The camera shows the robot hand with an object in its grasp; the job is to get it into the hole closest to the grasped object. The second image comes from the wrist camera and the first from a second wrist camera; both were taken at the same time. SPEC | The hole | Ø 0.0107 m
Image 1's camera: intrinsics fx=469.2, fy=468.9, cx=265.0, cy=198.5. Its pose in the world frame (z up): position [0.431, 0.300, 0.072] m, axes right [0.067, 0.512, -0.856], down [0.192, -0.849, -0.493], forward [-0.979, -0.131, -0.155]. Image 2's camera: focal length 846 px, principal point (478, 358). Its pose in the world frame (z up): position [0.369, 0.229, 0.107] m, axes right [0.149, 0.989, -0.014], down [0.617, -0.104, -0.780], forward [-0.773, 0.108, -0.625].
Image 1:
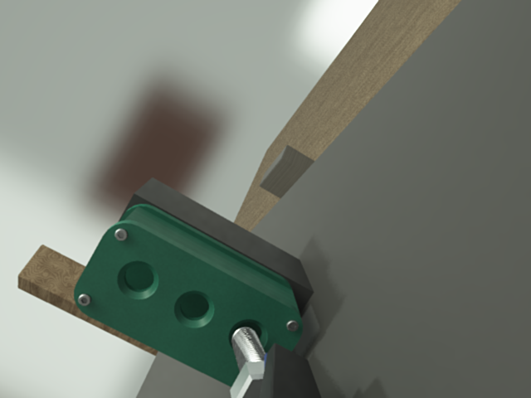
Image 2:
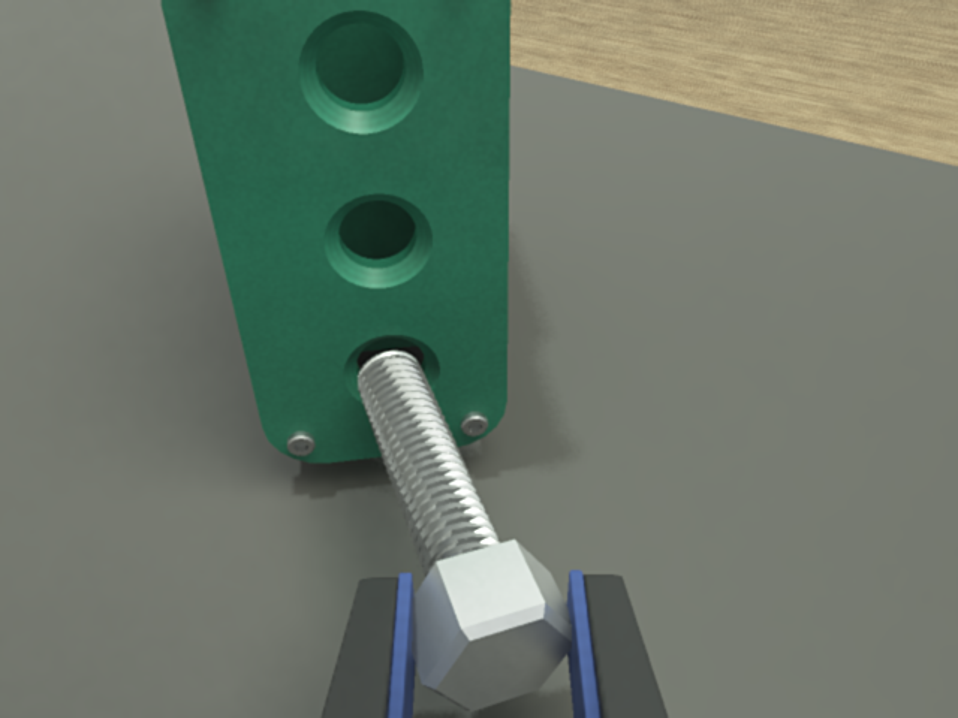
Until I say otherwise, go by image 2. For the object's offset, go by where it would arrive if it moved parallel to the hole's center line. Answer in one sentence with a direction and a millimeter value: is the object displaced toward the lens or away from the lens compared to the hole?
It is displaced 1 mm toward the lens.
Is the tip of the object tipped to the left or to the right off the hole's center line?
Left
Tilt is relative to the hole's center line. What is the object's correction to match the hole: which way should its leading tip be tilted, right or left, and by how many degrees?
Right, 10 degrees
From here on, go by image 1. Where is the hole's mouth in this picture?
(248, 337)
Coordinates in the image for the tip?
(244, 339)
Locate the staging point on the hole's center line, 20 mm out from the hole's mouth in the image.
(250, 366)
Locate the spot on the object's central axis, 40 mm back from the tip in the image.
(260, 386)
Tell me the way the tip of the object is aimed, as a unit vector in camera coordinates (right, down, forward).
[-0.16, -0.04, 0.99]
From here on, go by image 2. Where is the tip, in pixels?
(388, 375)
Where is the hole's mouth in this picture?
(392, 373)
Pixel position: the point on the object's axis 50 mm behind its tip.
(503, 659)
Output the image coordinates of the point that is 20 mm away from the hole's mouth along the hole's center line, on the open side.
(402, 466)
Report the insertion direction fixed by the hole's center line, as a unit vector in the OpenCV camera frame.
[-0.15, -0.62, 0.77]
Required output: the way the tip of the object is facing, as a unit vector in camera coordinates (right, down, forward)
[-0.32, -0.59, 0.74]
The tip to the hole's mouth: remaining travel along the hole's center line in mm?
2 mm
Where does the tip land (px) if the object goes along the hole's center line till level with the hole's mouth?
(387, 367)
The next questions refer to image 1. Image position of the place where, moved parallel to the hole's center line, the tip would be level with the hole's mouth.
(244, 337)
